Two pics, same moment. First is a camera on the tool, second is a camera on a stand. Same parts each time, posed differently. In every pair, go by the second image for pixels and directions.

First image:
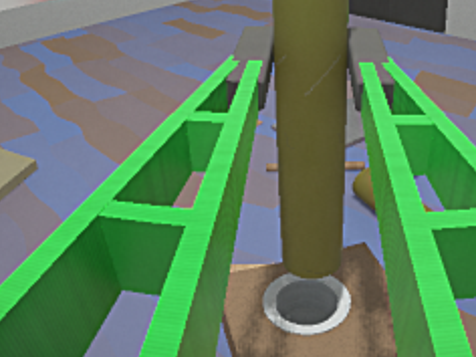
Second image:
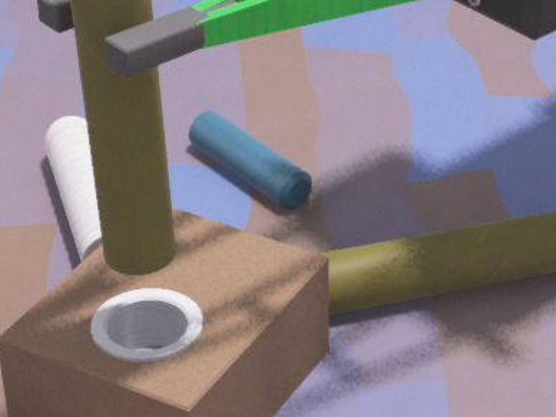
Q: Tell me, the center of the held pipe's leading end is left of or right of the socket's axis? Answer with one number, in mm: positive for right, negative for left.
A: 0
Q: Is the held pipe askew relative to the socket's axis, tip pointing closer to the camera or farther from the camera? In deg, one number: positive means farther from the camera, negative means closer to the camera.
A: 2
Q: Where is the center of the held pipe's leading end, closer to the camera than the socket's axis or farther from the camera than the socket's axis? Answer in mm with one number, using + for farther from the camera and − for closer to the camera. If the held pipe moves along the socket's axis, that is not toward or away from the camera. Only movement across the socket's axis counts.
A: 2
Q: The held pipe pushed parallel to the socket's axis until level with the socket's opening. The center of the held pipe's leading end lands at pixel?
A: [145, 318]
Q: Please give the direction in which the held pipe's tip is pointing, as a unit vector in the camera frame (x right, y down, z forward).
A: [0.01, 0.80, 0.60]

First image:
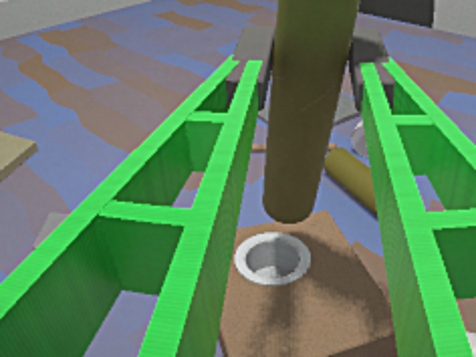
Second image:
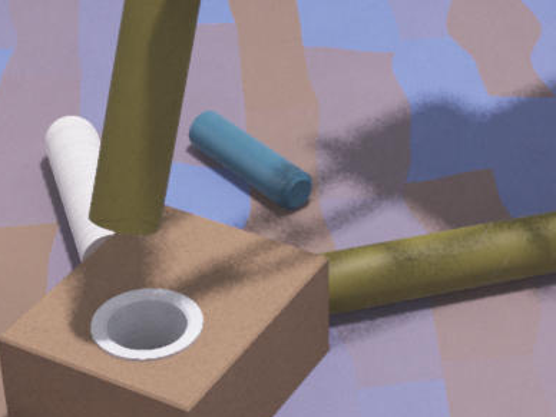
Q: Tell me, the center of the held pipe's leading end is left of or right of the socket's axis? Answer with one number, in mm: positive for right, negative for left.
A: -4
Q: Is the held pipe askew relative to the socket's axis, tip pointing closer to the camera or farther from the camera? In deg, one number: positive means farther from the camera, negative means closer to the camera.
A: -16
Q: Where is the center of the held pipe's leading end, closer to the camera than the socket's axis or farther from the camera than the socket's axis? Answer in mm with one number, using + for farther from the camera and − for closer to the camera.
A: 5
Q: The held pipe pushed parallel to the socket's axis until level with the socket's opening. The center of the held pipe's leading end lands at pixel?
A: [132, 311]
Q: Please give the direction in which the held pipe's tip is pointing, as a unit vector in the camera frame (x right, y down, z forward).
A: [-0.20, 0.94, 0.29]

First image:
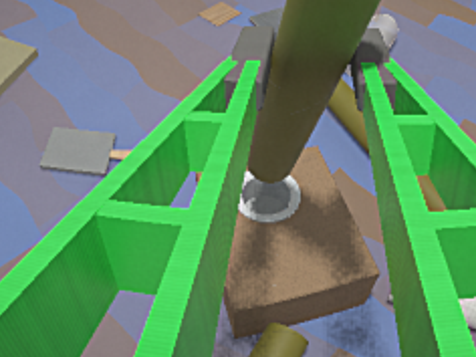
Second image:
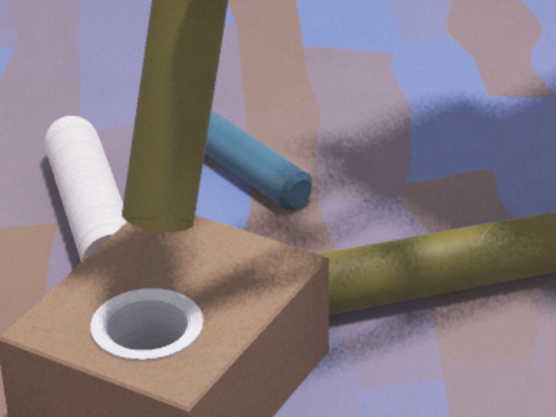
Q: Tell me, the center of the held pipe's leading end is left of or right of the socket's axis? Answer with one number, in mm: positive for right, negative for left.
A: 5
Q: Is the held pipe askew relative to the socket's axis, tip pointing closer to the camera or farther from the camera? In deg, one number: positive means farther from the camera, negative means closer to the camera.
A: -16
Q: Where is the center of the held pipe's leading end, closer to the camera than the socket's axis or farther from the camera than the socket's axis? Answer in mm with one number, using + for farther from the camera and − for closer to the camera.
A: 4
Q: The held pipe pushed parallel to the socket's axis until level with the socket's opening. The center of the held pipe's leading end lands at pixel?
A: [164, 312]
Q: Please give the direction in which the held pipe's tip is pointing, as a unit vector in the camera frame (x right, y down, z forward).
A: [-0.18, 0.94, 0.30]

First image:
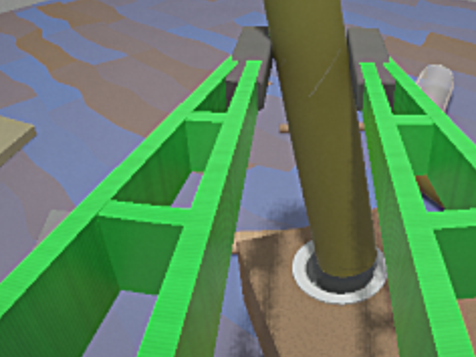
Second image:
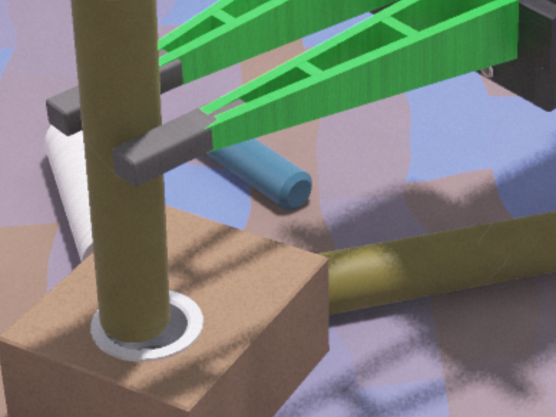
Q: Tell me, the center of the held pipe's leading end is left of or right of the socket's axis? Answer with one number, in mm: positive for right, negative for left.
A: -3
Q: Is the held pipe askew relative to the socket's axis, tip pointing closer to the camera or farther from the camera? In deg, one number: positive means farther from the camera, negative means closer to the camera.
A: 11
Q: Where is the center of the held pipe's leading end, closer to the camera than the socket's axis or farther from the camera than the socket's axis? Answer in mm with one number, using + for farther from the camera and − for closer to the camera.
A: 1
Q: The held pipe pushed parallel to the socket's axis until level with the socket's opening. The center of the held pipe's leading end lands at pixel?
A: [135, 322]
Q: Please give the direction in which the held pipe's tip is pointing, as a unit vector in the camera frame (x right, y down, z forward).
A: [-0.06, 0.69, 0.72]

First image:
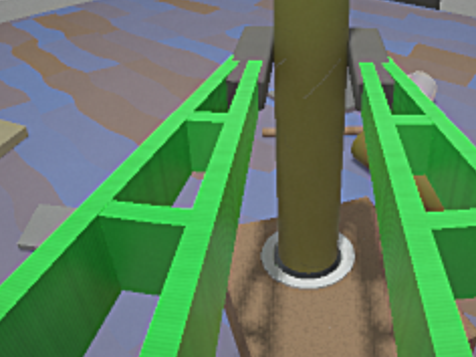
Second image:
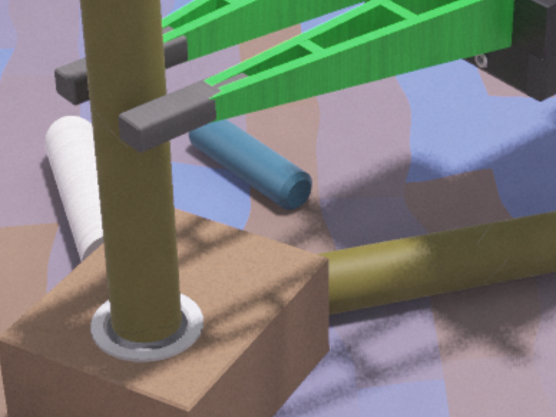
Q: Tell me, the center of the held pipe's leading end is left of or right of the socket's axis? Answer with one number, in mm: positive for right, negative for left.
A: 0
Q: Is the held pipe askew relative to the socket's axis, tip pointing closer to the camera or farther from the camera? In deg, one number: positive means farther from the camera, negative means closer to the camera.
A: 0
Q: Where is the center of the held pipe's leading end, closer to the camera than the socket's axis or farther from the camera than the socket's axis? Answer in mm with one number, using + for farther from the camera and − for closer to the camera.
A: 0
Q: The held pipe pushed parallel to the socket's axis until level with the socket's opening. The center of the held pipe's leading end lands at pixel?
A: [147, 322]
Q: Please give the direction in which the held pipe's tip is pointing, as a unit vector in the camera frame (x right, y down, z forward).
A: [-0.01, 0.82, 0.57]

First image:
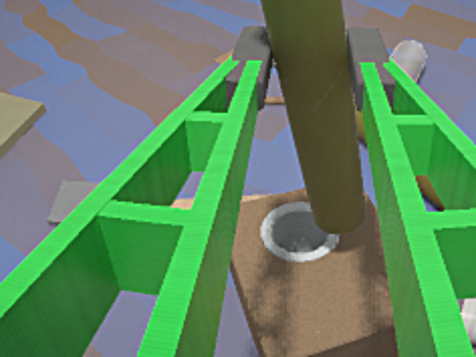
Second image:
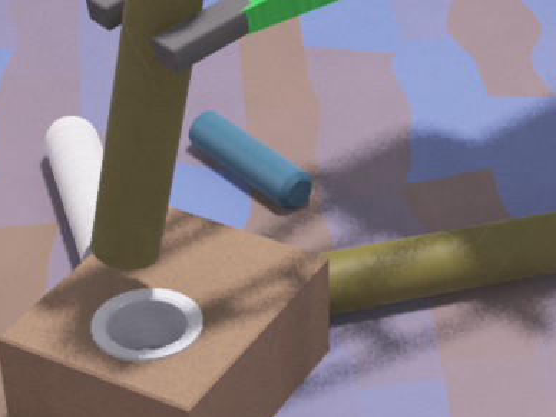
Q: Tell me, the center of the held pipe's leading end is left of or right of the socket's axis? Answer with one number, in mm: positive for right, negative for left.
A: -4
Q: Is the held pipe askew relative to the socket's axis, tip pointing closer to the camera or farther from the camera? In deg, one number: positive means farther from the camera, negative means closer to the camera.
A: 3
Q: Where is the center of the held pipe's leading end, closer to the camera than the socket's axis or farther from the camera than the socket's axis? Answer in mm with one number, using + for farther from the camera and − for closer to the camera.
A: 14
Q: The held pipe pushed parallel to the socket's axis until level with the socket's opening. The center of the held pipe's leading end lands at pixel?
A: [129, 292]
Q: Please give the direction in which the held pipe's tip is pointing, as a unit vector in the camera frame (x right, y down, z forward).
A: [-0.21, 0.79, 0.57]
